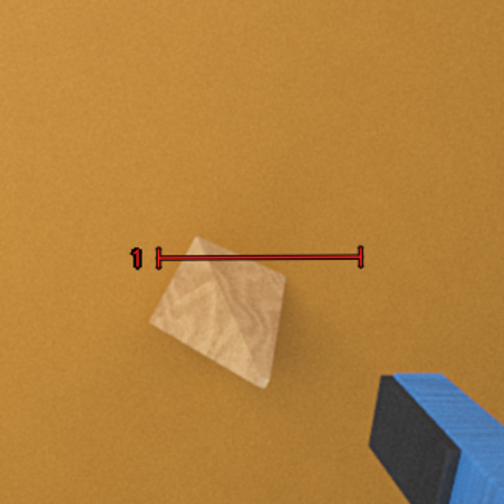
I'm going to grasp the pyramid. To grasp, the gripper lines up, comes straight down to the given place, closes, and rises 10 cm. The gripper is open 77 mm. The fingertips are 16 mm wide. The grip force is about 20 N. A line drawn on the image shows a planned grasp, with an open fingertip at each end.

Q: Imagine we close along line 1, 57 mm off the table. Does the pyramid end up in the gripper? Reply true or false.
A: false
